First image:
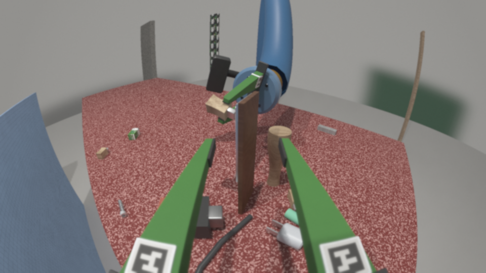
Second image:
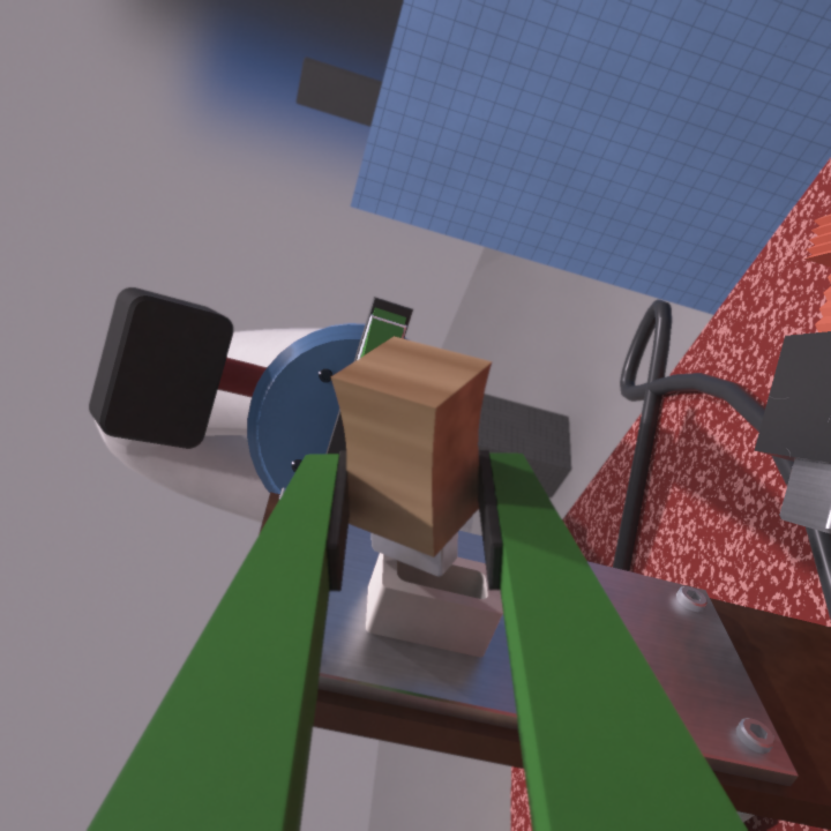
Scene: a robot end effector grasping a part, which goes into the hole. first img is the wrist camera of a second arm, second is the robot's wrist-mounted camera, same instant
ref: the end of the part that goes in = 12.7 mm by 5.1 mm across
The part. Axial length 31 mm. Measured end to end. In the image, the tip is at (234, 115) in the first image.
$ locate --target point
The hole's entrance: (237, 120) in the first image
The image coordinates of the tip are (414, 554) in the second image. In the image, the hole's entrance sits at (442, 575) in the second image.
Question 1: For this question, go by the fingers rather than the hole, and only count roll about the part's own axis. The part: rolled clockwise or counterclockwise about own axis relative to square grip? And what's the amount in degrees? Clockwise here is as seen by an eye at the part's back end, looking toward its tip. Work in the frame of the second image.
clockwise, 32°

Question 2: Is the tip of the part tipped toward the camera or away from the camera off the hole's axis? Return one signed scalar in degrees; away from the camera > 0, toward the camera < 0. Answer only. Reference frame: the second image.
+6

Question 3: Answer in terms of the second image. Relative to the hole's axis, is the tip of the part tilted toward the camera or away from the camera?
away

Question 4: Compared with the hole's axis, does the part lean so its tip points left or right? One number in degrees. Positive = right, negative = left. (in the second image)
+16

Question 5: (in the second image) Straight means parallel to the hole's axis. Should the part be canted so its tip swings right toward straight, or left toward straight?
Left

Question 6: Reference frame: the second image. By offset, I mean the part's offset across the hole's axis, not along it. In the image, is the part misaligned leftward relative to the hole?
Yes

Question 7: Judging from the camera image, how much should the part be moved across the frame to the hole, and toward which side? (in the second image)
5.2 mm toward the right

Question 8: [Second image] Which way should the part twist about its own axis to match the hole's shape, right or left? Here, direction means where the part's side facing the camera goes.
right

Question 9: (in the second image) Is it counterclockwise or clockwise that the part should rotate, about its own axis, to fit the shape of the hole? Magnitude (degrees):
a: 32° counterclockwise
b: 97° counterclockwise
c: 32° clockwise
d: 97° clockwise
a
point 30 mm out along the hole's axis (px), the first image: (212, 116)
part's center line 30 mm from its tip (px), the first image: (211, 103)
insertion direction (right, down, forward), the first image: [0.95, 0.17, -0.28]
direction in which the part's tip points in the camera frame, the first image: [0.88, 0.44, -0.17]
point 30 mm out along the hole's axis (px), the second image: (508, 410)
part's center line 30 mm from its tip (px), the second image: (413, 378)
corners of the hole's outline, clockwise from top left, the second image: (397, 551), (484, 572), (488, 600), (396, 579)
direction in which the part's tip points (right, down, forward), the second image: [0.00, 0.86, 0.50]
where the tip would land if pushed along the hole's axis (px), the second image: (409, 567)
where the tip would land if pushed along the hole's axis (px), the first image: (237, 115)
